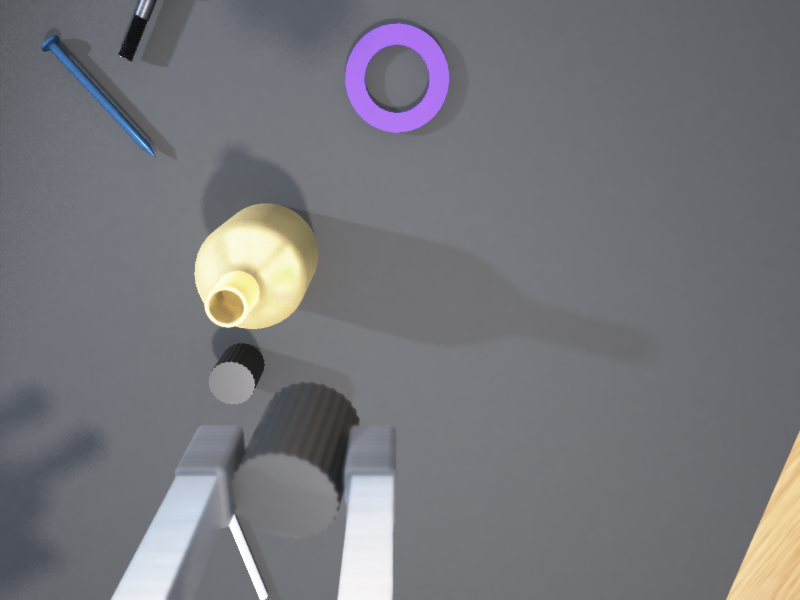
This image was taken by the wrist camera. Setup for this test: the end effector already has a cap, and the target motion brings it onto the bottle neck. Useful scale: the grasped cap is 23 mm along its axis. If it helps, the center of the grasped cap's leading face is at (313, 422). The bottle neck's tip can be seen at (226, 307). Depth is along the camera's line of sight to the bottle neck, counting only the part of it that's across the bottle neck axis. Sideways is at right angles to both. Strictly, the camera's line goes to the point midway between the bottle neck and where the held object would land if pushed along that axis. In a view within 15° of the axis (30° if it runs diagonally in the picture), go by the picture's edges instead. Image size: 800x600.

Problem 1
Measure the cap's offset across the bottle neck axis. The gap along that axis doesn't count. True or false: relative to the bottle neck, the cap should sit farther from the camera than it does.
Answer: True

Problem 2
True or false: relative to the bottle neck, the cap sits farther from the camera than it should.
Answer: False

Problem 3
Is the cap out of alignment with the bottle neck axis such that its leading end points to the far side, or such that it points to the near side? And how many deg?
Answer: near side, 12°

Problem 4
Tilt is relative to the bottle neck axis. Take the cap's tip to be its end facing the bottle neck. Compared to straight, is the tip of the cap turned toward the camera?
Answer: Yes

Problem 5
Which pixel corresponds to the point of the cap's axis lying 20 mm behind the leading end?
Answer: (288, 487)

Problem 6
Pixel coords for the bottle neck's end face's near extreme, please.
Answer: (235, 288)

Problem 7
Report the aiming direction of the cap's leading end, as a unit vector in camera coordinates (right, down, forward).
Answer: [0.12, -0.45, 0.89]

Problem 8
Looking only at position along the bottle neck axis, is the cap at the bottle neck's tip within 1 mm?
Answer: no

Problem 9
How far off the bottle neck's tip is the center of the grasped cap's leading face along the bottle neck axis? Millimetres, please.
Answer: 87.7 mm

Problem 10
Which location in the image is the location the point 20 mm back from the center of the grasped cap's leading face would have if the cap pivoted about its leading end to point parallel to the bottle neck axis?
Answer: (299, 473)
